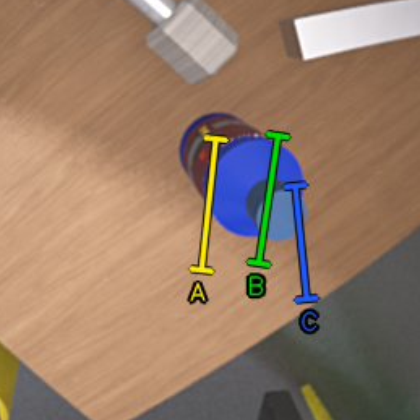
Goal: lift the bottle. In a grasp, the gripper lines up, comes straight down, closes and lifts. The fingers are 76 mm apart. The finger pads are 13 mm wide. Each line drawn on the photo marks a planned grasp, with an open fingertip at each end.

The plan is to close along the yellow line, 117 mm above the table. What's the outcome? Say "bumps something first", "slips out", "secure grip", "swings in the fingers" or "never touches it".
never touches it
